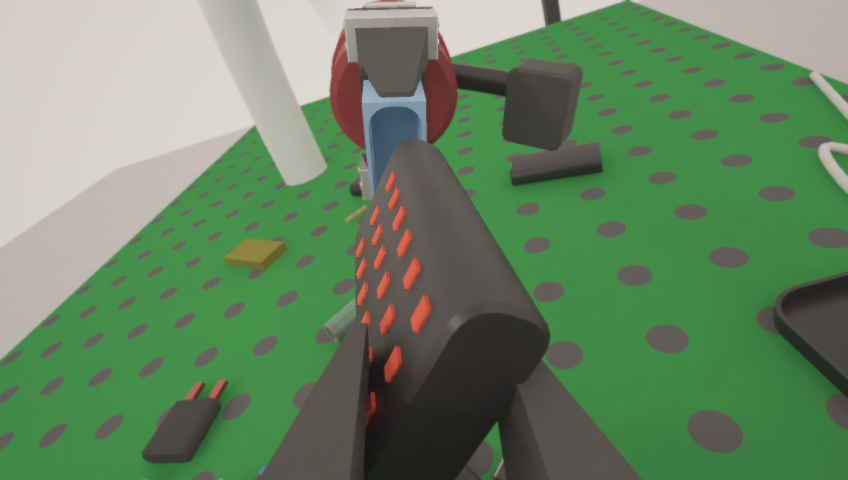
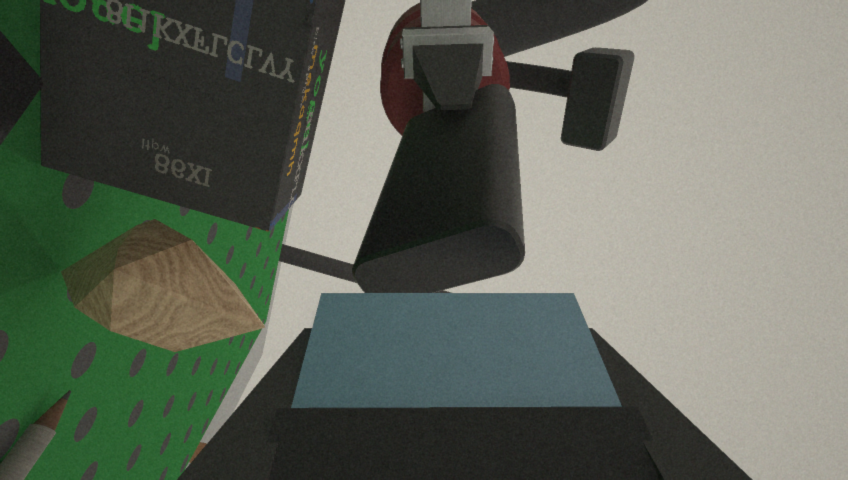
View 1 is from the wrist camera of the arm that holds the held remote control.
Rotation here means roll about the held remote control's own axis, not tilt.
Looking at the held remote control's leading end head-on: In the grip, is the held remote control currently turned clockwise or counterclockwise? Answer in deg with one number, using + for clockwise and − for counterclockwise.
-24.4

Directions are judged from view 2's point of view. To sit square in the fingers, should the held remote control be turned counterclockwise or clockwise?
Clockwise
